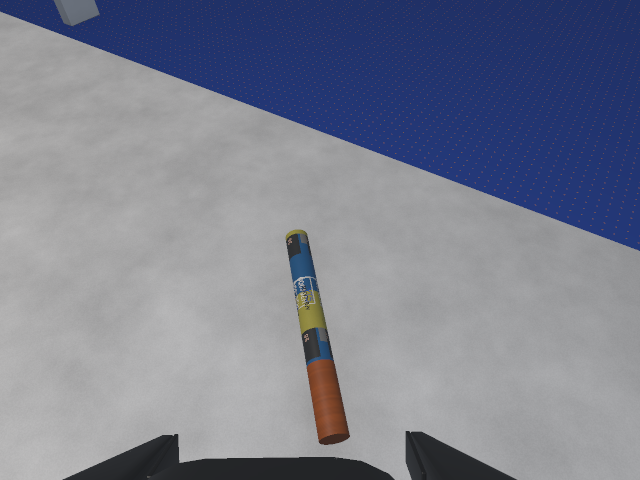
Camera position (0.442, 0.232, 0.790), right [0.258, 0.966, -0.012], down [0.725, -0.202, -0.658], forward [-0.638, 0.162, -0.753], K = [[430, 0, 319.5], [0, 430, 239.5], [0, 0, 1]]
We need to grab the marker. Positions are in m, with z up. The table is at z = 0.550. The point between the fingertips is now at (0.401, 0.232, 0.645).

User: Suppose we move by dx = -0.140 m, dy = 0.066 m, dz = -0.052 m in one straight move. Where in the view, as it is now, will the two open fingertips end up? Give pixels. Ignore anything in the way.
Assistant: (295, 217) and (406, 215)

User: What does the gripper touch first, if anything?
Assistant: Nothing

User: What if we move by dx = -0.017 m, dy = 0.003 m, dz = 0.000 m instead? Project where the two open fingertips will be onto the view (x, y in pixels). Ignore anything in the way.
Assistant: (185, 394) and (393, 391)

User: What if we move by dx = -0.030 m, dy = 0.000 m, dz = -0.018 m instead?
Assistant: (187, 382) and (369, 380)

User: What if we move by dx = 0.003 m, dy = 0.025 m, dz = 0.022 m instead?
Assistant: (251, 412) and (506, 409)
